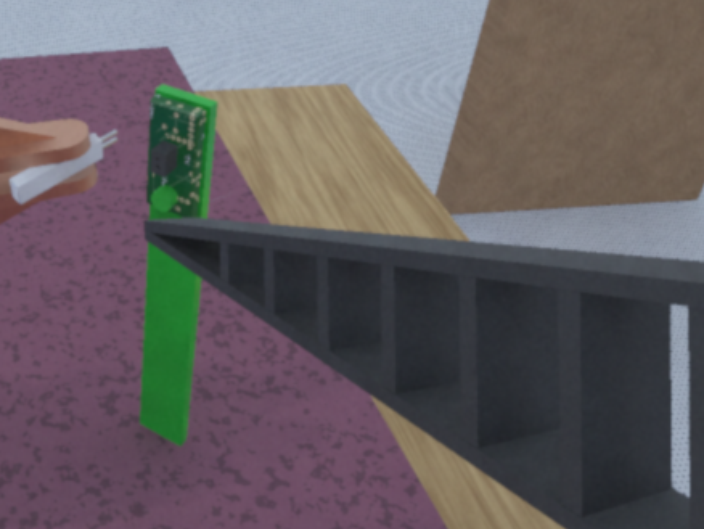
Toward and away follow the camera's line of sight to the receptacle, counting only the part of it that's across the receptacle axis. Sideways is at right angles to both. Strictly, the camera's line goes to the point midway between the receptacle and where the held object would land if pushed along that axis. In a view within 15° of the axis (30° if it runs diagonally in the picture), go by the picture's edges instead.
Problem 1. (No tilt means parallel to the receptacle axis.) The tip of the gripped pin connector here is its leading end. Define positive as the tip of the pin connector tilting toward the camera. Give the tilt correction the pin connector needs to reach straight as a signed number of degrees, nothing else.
-20.6

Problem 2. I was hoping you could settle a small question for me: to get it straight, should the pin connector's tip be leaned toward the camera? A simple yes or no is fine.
No

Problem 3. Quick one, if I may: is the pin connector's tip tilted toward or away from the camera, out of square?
Toward

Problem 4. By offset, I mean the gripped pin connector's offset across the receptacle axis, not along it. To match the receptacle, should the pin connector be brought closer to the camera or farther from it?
Farther

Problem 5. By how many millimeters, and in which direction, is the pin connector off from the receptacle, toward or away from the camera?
16.1 mm toward the camera

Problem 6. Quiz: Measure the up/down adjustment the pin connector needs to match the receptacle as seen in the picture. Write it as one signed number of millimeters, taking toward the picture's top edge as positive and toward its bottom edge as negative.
-13.0 mm
